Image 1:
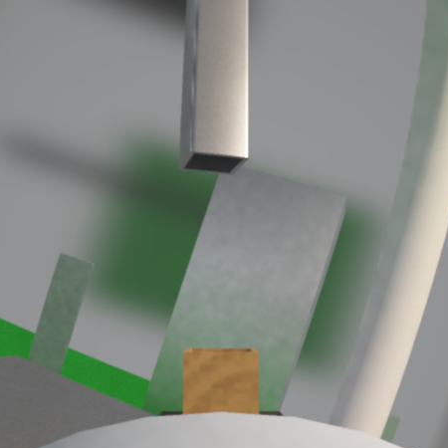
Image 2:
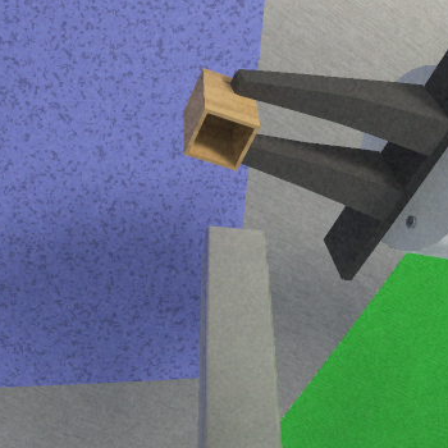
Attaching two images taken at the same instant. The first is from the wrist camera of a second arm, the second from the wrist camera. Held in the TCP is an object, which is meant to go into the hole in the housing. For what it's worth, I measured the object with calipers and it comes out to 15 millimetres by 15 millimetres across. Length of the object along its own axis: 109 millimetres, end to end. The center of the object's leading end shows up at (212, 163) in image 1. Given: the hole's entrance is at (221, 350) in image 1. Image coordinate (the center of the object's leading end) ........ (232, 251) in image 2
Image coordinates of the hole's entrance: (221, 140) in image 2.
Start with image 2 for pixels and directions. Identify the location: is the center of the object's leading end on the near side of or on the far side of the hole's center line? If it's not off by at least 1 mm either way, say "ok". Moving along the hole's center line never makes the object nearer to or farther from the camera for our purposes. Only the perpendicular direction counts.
Far side

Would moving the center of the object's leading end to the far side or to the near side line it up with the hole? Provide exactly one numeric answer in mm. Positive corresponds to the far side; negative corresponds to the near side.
-3

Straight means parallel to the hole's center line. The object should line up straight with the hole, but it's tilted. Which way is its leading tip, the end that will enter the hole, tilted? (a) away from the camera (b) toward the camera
a

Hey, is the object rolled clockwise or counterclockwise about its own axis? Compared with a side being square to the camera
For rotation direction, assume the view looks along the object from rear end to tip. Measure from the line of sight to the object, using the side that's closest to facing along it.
Clockwise

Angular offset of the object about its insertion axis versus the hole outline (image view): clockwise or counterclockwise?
counterclockwise

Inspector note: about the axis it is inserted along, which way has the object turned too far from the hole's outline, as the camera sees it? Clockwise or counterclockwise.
counterclockwise
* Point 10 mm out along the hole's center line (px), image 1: (221, 310)
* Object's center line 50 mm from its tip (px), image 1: (216, 3)
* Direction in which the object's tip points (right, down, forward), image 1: [-0.02, 0.99, -0.10]
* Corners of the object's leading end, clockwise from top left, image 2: (206, 225), (266, 230), (257, 274), (201, 270)
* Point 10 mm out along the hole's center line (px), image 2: (222, 159)
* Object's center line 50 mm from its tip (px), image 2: (236, 408)
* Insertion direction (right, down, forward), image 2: [-0.04, -0.73, 0.69]
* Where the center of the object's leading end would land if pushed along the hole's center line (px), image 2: (224, 147)
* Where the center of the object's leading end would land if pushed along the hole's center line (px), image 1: (212, 350)

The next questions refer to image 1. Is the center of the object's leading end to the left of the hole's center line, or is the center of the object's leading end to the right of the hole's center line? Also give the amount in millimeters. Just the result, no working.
Left, 2 mm

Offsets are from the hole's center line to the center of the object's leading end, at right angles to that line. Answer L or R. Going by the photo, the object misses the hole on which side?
L
